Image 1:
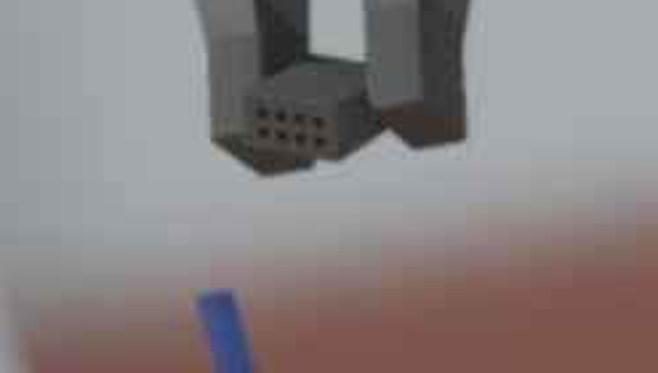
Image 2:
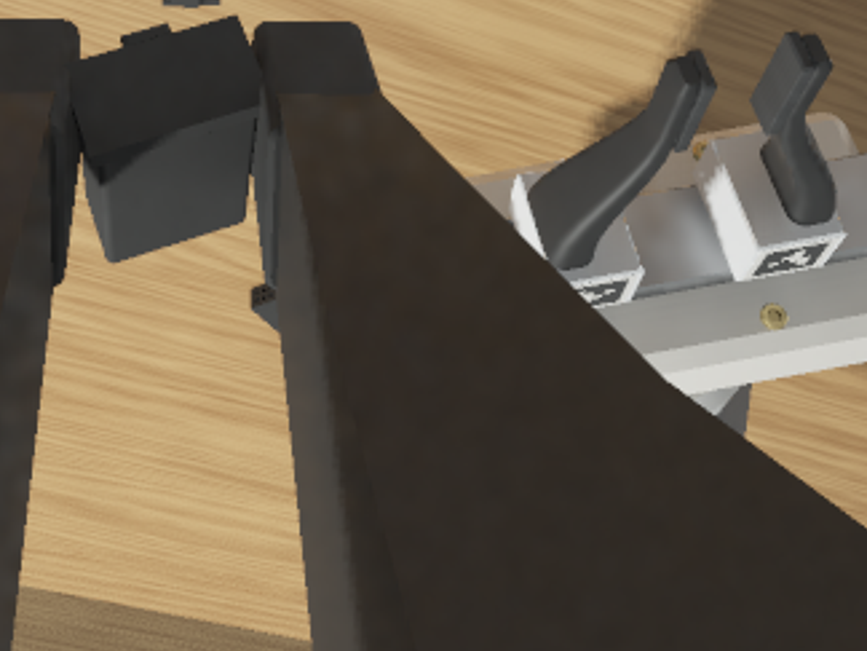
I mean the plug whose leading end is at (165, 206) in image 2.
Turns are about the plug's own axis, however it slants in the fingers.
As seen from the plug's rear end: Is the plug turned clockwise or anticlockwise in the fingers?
anticlockwise

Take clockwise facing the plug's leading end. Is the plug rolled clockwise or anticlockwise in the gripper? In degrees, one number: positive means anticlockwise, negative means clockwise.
-19

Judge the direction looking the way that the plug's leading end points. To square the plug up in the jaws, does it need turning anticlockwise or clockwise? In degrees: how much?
clockwise, 19°

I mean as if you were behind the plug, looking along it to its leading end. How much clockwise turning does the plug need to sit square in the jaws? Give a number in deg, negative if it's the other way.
+19
